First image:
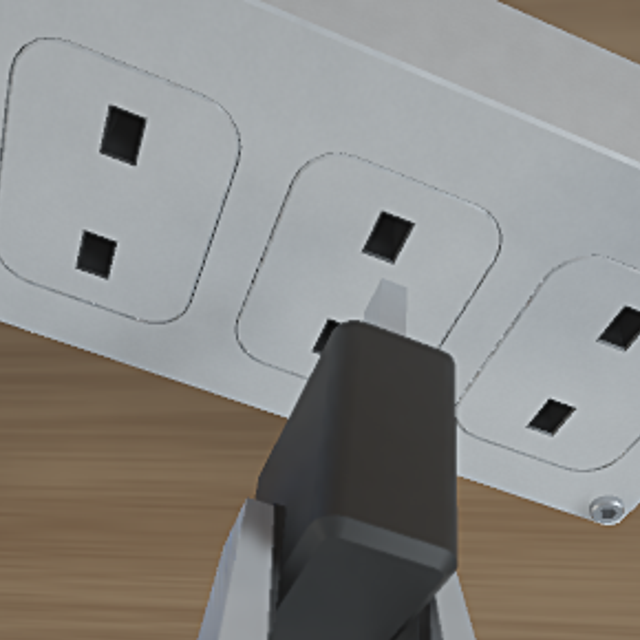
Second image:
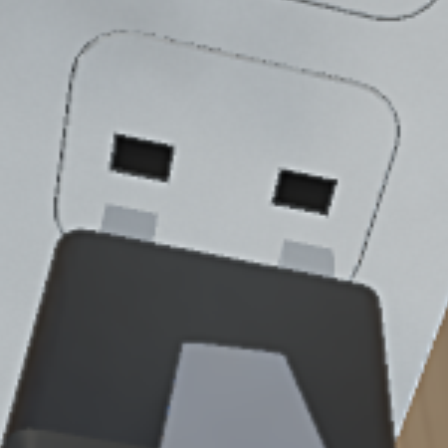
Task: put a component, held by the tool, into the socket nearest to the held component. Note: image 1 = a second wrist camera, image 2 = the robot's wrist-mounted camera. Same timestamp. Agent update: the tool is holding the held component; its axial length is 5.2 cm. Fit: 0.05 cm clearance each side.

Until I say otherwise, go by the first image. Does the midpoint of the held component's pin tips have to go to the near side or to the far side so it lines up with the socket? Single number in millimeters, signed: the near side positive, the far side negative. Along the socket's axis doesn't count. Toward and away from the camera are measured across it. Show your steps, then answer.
The first image: leading end at (356, 352), socket at (359, 292)
The second image: leading end at (218, 238), socket at (223, 175)
Let g be the gap along the axis, d the offset away from the first image's camera, and s the offset to the right in the first image
s ≈ 0.2 mm
In the first image it looks 9.0 mm out along the axis: 0.58 g + 0.81 d = 9.0
In the second image it looks 0.0 mm across the axis (right is positive): -0.98 d + 0.21 s = 0.0
Solving: g = 15.5 mm, d = 0.0 mm
=> 0.0
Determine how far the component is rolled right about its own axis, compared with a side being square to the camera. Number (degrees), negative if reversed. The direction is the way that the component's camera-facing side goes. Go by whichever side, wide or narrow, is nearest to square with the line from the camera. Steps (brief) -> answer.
Across its leading end, its midline runs from (344, 347) to (367, 356)
Square to the camera, that would run from (343, 350) to (368, 353)
So it's rolled about 19° right
=> 19
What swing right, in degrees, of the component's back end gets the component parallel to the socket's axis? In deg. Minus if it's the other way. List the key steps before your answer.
Leading end at (356, 352)
50 mm back along its center line: (330, 619)
If it were straight, that would be at (332, 619)
The difference has a component of 1.5 px left
At about 8.36 px/mm, that's 1.5 / 8.36 = 0.2 mm
Its back end leans asin(0.2 / 50) = 0° that way
=> 0
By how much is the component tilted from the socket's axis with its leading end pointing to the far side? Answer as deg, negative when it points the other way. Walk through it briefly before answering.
Leading end at (356, 352)
50 mm back along its center line: (330, 619)
If it were straight, that would be at (332, 619)
The difference has a component of 0.3 px to the near side
At about 4.7 px/mm, that's 0.3 / 4.7 = 0.1 mm
Its back end leans asin(0.1 / 50) = 0° that way
=> 0
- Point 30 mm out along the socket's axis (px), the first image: (348, 416)
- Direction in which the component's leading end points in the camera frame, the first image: [0.12, -0.76, 0.63]
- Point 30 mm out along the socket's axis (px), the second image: (213, 304)
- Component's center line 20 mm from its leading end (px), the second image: (211, 333)
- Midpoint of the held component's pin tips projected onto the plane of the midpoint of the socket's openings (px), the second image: (223, 177)
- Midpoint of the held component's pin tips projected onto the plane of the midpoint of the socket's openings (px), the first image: (361, 292)
